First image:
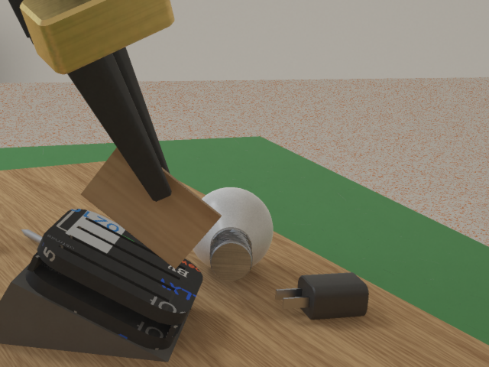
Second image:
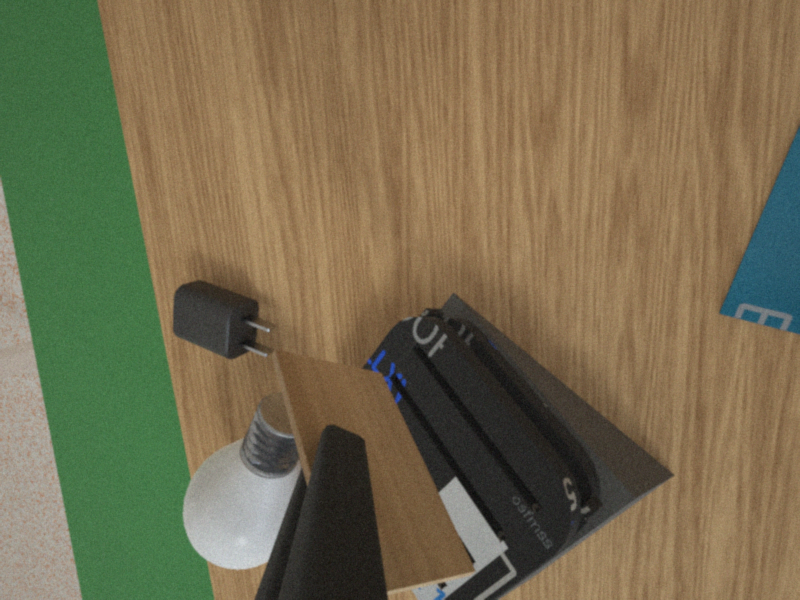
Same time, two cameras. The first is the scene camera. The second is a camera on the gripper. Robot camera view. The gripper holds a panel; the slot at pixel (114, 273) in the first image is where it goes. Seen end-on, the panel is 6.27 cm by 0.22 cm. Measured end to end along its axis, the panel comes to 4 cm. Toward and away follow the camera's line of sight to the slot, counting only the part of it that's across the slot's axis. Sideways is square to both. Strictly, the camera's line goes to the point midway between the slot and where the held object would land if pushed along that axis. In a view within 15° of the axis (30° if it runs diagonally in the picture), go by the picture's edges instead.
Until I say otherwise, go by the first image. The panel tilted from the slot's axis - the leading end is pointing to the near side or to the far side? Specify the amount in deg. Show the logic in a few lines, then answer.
Leading end at [128, 231]
30 mm back along its center line: [161, 191]
If it were straight, that would be at [152, 182]
The difference has a component of 2.8 px to the near side
At about 0.65 px/mm, that's 2.8 / 0.65 = 4.3 mm
Its tail end leans asin(4.3 / 30) = 8° that way, so its leading end points to the far side
=> 8 degrees to the far side

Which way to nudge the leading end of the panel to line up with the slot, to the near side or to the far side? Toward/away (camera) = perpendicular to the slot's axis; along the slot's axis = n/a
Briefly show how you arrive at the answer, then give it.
The first image: leading end at [128, 231], slot at [114, 273]
The second image: leading end at [419, 458], slot at [469, 418]
Let g be the gap along the axis, d the offset away from the first image's camera, and s the offset to the right in the first image
s ≈ -2.9 mm
In the first image it looks 22.7 mm out along the axis: 0.9 g + 0.43 d = 22.7
In the second image it looks 6.7 mm across the axis (down is positive): 0.48 d - 0.88 s = 6.7
Solving: g = 21.1 mm, d = 8.6 mm
=> Near side

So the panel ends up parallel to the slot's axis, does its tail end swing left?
Yes
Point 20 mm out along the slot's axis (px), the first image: [130, 241]
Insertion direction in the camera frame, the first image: [-0.45, 0.85, 0.28]
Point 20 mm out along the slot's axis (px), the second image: [430, 430]
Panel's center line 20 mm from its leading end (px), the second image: [367, 455]
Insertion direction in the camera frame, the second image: [0.66, 0.04, 0.75]
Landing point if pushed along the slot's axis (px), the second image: [460, 443]
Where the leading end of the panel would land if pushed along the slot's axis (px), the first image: [112, 264]
